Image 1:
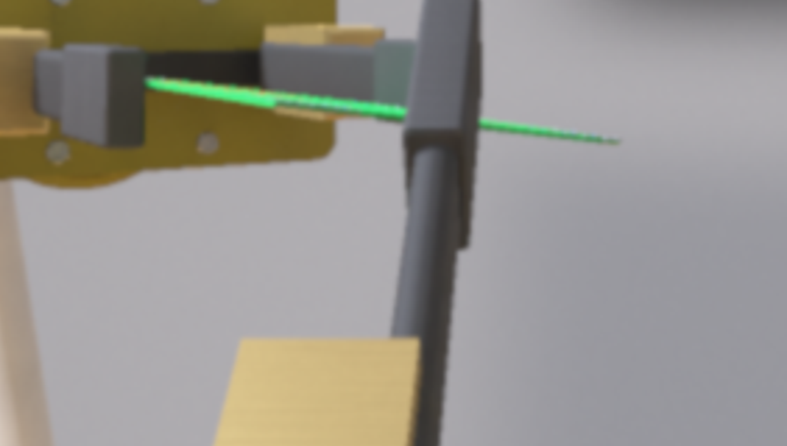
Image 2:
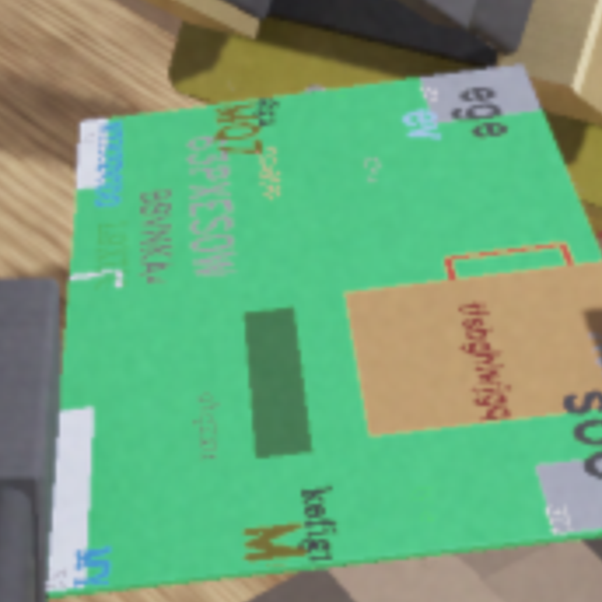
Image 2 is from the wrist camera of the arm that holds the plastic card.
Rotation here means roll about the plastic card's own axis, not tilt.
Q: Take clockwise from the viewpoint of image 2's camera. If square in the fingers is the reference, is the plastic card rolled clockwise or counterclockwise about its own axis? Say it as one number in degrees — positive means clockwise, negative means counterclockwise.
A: -8
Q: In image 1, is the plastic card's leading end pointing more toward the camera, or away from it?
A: toward
